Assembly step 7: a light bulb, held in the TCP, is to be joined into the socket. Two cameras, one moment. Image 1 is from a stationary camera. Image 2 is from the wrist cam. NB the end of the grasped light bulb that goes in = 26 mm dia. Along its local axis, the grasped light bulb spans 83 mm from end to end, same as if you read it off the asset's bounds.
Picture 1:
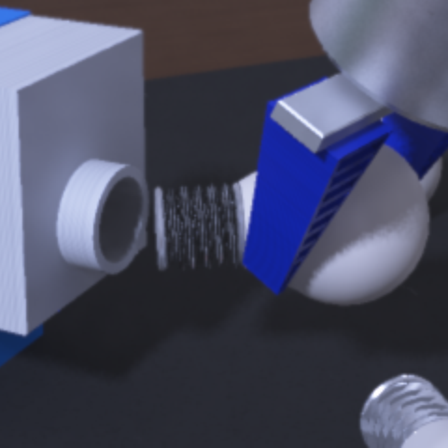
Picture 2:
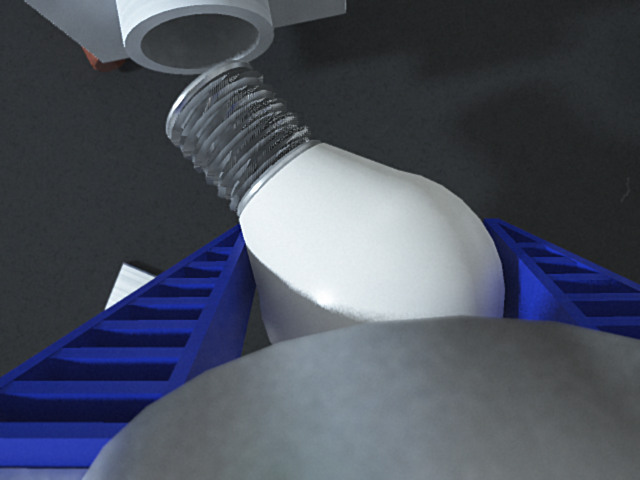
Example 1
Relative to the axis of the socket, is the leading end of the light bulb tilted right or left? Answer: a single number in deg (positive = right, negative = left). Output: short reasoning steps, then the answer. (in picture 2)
Leading end at x=208, y=100
50 mm back along its center line: x=355, y=263
If it were straight, that would be at x=247, y=315
The difference has a component of 111.9 px right
At about 4.42 px/mm, that's 111.9 / 4.42 = 25.3 mm
Its back end leans asin(25.3 / 50) = 30° that way, so its leading end points left
=> -30
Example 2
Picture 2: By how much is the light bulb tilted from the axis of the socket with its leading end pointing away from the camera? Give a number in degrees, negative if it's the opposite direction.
9
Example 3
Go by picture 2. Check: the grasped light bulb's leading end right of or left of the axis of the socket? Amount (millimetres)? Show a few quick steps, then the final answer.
Leading end at x=208, y=100, socket at x=201, y=44
Gap along the axis ≈ 12.8 mm
Pushed straight in, it lands at x=198, y=46
Its miss has a component of 3.3 px left
Scale that way ≈ 4.43 px/mm
Offset = 3.3 / 4.43 = 0.7 mm
=> 0.7 mm left
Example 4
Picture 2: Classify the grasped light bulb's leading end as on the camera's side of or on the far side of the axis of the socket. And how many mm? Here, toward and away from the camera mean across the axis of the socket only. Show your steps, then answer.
Picture 2: leading end at x=208, y=100, socket at x=201, y=44
Picture 1: leading end at x=156, y=229, socket at x=121, y=219
Let g be the gap along the axis, d the offset away from picture 2's camera, and s the offset to the right in picture 2
s ≈ -0.7 mm
In picture 2 it looks 11.9 mm out along the axis: 0.91 g + 0.42 d = 11.9
In picture 1 it looks 0.8 mm across the axis (down is positive): 0.97 d - 0.26 s = 0.8
Solving: g = 12.8 mm, d = 0.6 mm
=> 0.6 mm to the far side
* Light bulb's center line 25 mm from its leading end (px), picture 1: x=238, y=224
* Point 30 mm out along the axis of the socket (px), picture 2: x=225, y=172
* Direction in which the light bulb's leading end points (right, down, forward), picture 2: [-0.67, -0.74, 0.06]
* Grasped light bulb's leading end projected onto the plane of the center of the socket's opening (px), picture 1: x=120, y=222
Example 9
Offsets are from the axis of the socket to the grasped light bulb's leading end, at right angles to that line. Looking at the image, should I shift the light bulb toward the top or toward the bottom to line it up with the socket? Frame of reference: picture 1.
Shift it toward the top of the image.
